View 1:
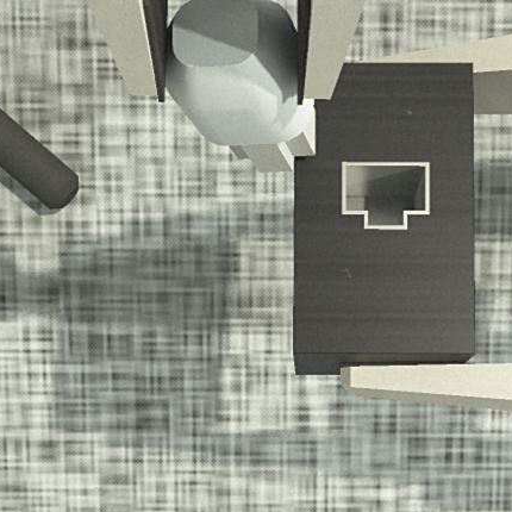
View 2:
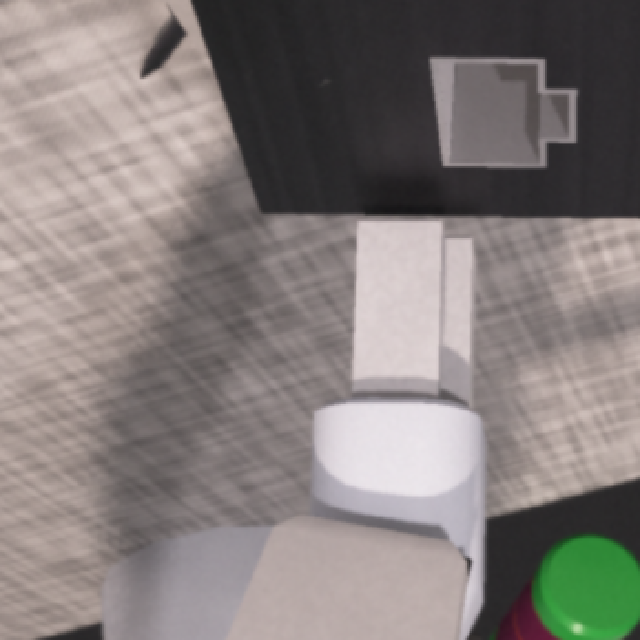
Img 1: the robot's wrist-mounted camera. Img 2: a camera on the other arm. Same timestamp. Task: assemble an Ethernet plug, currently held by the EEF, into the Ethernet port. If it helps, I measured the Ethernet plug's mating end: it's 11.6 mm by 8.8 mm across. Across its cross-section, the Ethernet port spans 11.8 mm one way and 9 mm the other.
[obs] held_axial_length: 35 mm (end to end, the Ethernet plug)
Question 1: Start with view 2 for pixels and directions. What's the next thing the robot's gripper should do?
Swing the Ethernet plug's rear end 9.8° closer to the camera, pivoting on its tip. Move the Ethernet plug 0.6 cm right and 1.7 cm closer to the camera. Then push it straight in.
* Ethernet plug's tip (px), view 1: (276, 136)
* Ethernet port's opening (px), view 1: (385, 188)
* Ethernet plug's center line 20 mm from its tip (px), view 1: (245, 83)
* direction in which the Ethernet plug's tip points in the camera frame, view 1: [0.18, 0.06, 0.98]
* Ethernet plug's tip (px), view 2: (407, 245)
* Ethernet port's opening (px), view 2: (491, 115)
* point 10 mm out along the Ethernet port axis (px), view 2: (486, 235)
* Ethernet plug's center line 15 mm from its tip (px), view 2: (402, 423)
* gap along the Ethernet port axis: 0.1 cm
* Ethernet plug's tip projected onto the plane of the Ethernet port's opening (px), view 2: (408, 233)
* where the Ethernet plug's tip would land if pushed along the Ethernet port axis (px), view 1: (277, 138)
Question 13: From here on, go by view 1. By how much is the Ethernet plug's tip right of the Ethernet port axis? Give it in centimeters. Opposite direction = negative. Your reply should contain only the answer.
-1.7
